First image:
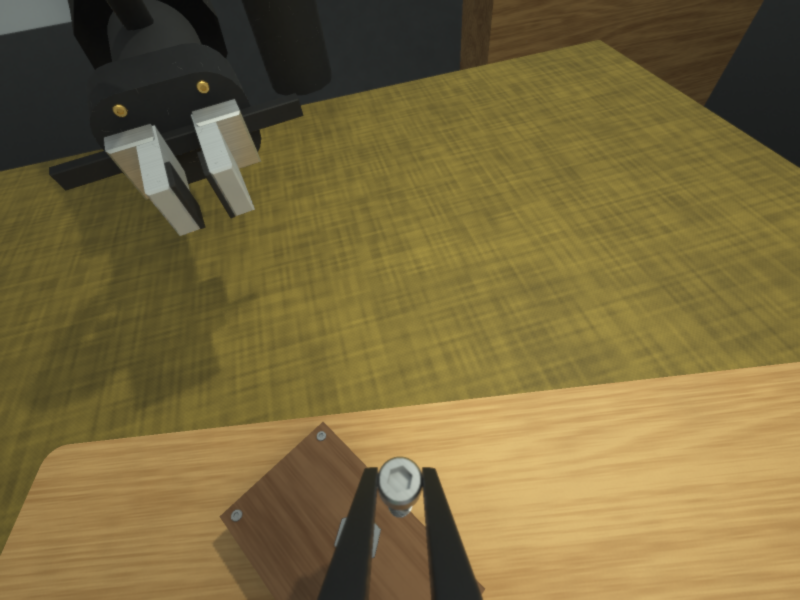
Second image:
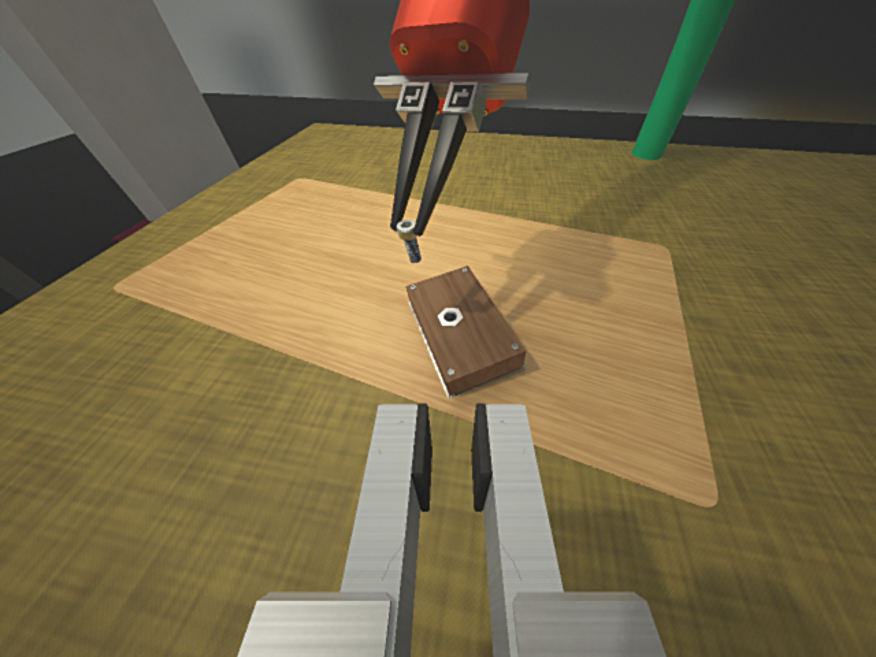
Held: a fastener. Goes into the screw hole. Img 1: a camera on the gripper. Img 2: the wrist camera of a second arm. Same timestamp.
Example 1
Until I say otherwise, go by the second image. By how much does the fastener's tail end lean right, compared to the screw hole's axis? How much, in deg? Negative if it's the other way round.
-2

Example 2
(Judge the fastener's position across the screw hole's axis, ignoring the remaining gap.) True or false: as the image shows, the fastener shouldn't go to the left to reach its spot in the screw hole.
True

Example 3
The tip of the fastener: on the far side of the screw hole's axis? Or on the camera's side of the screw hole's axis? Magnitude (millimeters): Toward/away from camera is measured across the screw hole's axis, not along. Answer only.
Far side, 9.2 mm

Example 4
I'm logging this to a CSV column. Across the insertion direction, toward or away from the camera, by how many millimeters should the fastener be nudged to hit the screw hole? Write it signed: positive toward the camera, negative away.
9.2
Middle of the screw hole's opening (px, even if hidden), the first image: [357, 537]
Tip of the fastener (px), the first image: [399, 504]
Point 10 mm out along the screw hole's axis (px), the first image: [355, 532]
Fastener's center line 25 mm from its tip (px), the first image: [399, 480]
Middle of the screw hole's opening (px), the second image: [450, 316]
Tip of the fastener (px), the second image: [415, 259]
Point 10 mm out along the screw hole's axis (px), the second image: [449, 307]
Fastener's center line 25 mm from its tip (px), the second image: [406, 226]
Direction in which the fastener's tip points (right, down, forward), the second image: [0.11, 0.62, 0.78]
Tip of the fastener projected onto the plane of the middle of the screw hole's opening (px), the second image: [428, 311]
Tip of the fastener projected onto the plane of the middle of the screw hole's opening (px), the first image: [401, 531]

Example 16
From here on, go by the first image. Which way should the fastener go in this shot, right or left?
It should go left.
